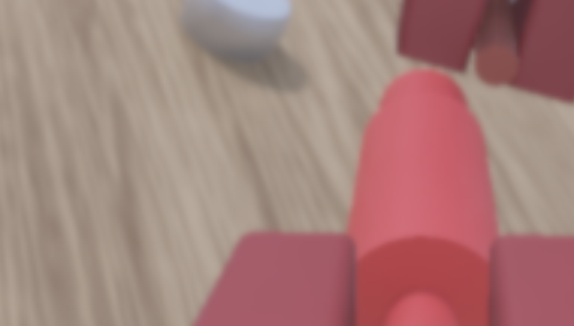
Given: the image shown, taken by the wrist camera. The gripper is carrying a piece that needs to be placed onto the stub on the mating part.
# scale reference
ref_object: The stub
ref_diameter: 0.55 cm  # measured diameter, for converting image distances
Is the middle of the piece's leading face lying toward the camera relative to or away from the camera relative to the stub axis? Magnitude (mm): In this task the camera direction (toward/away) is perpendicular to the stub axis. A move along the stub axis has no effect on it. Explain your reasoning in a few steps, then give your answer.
Leading end at (423, 110), stub at (496, 66)
Gap along the axis ≈ 2.6 mm
Pushed straight on, it lands at (424, 103)
Its miss has a component of 39.4 px away from the camera
Scale that way ≈ 7.36 px/mm
Offset = 39.4 / 7.36 = 5.4 mm
=> 5.4 mm away
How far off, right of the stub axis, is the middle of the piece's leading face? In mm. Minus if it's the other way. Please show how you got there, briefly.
Leading end at (423, 110), stub at (496, 66)
Gap along the axis ≈ 2.6 mm
Pushed straight on, it lands at (424, 103)
Its miss has a component of 70.4 px left
Scale that way ≈ 7.82 px/mm
Offset = 70.4 / 7.82 = 9.0 mm
=> -9.0
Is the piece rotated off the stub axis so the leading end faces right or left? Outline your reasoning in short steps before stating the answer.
Leading end at (423, 110)
50 mm back along its center line: (422, 283)
If it were straight, that would be at (406, 288)
The difference has a component of 15.5 px right
At about 10.38 px/mm, that's 15.5 / 10.38 = 1.5 mm
Its back end leans asin(1.5 / 50) = 2° that way, so its leading end points left
=> left
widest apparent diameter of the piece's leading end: 90 px
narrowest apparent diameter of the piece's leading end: 84 px
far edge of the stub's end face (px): (495, 86)
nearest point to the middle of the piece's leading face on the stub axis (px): (496, 72)
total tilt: 2°
